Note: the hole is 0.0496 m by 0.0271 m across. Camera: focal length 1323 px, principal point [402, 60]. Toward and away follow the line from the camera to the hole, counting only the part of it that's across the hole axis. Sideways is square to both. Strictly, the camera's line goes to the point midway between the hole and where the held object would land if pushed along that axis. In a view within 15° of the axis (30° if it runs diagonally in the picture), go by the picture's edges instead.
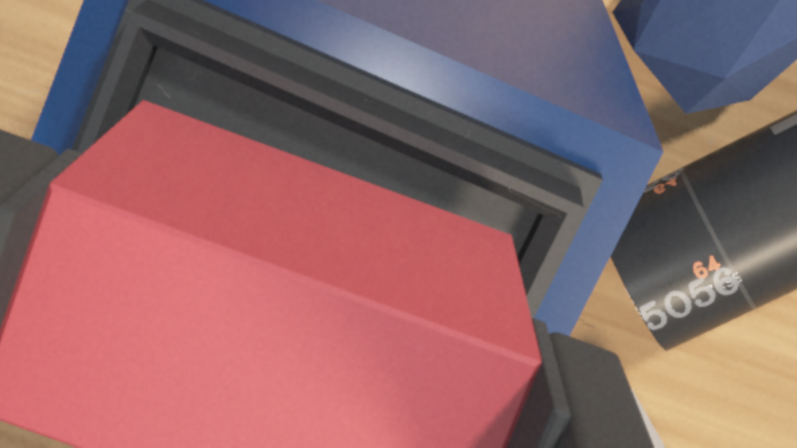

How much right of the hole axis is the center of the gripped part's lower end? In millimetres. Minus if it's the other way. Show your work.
Leading end at [296, 253], hole at [303, 236]
Gap along the axis ≈ 5.0 mm
Pushed straight in, it lands at [302, 236]
Its miss has a component of 0.0 px left
Scale that way ≈ 8.51 px/mm
Offset = 0.0 / 8.51 = 0.0 mm
=> 0.0
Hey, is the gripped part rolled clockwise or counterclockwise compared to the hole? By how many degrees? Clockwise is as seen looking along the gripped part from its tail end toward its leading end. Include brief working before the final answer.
Across its leading end, its midline runs from [117, 187] to [473, 317]
Matched to the hole, that would run from [121, 178] to [469, 326]
So it's rolled about 3° counterclockwise
=> Counterclockwise, 3°
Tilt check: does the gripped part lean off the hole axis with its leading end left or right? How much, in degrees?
Left, 1°
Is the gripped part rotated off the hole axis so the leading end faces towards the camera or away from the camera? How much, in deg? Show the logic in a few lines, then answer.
If it were straight, the gripped part would be seen about 23° from end-on
It's seen about 18° from end-on
Its tail end leans 23 - 18 = 5° towards the camera, so its leading end points away from the camera
=> Away, 5°
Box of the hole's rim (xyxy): [69, 49, 544, 413]
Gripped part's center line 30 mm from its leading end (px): [266, 350]
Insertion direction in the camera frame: [0.07, -0.23, 0.97]
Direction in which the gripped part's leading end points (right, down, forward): [0.01, -0.15, 0.99]
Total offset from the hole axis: 0.1 mm
